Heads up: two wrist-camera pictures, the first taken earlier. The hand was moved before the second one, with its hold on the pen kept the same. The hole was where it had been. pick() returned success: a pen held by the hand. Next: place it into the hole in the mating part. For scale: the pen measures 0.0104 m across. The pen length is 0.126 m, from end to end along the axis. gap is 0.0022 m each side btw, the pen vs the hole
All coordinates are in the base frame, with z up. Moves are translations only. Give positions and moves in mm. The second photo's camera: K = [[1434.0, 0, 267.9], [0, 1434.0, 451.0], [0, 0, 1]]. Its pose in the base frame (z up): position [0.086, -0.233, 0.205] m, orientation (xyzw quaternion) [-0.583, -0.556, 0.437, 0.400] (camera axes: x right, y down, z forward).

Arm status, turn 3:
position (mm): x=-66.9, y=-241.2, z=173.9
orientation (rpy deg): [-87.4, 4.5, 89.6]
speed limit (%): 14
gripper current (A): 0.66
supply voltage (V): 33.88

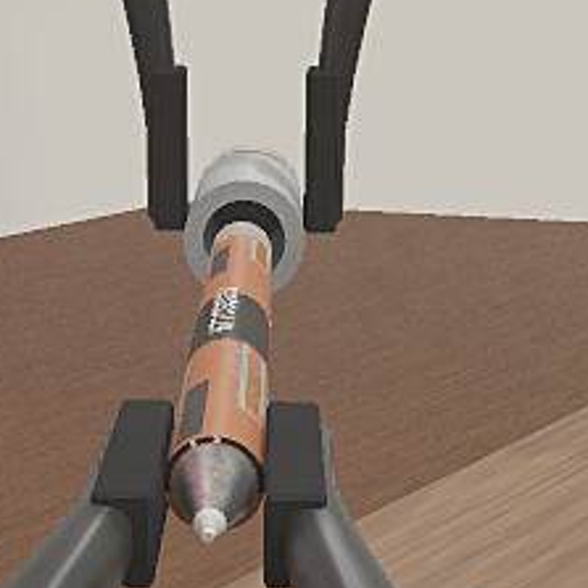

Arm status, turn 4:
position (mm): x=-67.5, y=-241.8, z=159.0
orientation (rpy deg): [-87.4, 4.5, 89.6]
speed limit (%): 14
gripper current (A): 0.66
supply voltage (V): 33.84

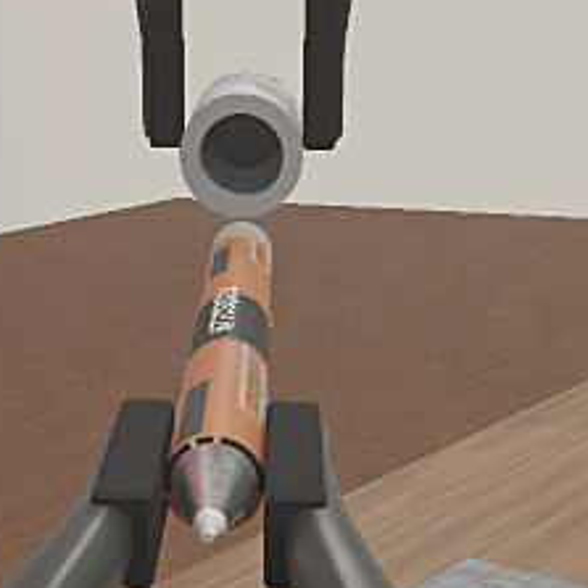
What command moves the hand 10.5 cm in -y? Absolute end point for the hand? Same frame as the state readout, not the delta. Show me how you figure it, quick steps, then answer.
Now at x=-67.5, y=-241.8, z=159.0
Move by x=0.0, y=-105.0, z=0.0
x: -67.5 + 0.0 = -67.5
y: -241.8 - 105.0 = -346.8
z: 159.0 + 0.0 = 159.0
Answer: x=-67.5, y=-346.8, z=159.0
